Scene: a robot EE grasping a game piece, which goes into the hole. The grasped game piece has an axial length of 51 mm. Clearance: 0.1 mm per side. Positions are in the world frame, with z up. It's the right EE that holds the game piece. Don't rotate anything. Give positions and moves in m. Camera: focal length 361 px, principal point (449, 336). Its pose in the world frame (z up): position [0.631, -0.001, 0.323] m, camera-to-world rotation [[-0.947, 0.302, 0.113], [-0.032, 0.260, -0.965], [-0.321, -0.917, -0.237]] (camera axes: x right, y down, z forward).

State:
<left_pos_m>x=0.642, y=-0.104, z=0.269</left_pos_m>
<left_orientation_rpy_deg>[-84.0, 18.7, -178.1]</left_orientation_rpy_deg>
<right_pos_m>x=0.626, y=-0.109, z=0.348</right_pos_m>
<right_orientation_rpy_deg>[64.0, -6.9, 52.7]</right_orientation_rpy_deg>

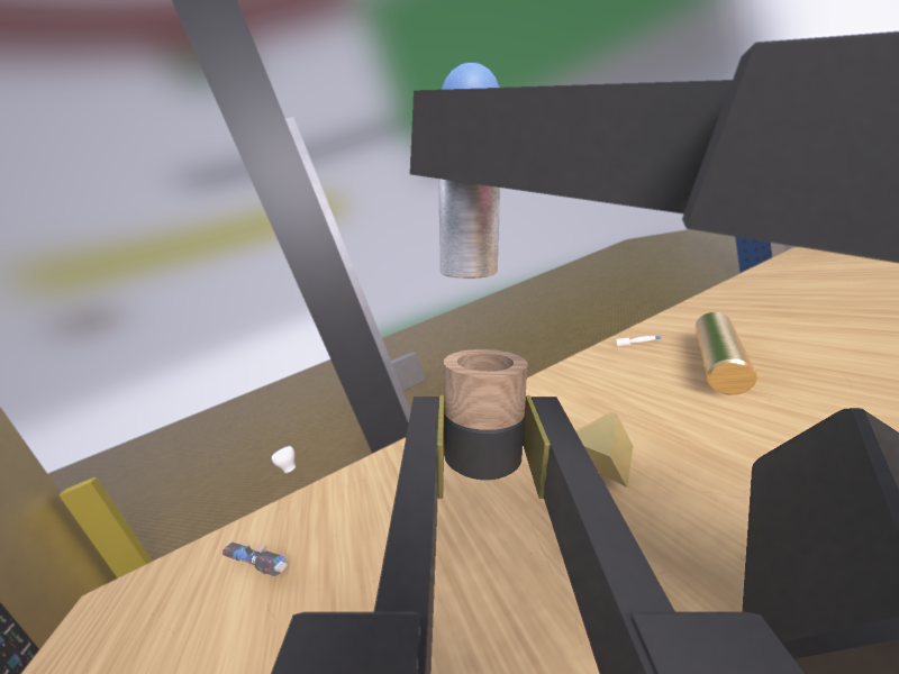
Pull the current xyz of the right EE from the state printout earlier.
x=0.626, y=-0.109, z=0.348
